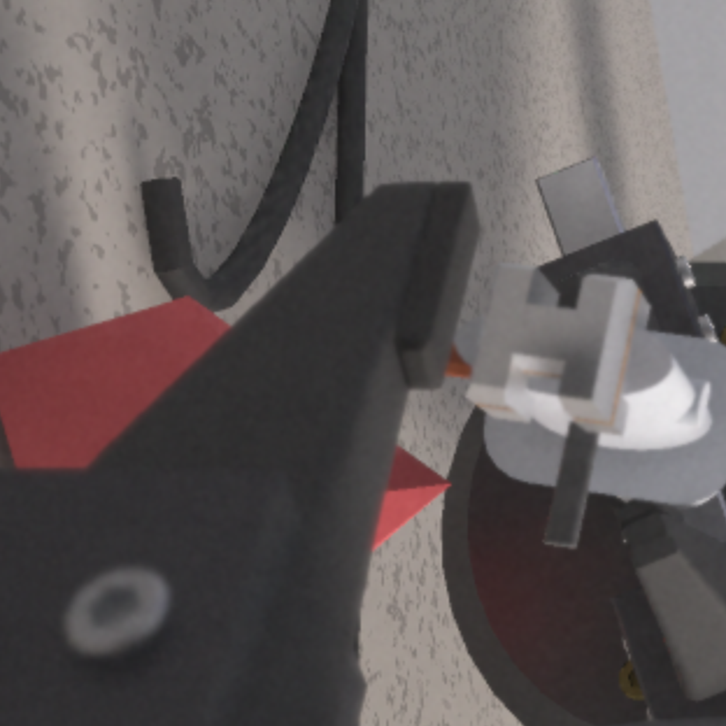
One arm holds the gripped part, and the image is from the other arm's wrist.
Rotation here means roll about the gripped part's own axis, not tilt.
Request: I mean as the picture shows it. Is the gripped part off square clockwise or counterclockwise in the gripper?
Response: clockwise
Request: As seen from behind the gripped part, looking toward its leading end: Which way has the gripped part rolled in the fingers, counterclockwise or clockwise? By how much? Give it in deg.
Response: 30.9° counterclockwise
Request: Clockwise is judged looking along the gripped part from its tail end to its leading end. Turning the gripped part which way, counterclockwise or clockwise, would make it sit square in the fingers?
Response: clockwise
